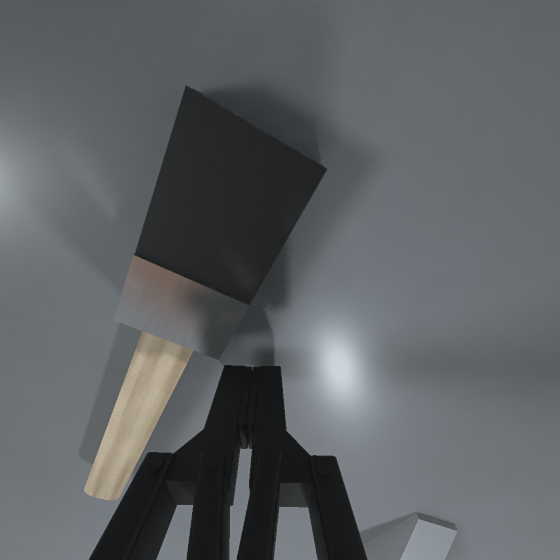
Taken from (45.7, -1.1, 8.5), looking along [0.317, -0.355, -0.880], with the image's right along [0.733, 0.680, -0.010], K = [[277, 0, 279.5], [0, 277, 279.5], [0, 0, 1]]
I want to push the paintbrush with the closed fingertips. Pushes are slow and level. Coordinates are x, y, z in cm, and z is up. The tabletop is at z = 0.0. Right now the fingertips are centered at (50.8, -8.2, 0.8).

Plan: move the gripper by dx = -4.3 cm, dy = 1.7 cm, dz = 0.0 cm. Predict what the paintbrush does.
It slides, and turns counterclockwise by about 15° (seen from above).
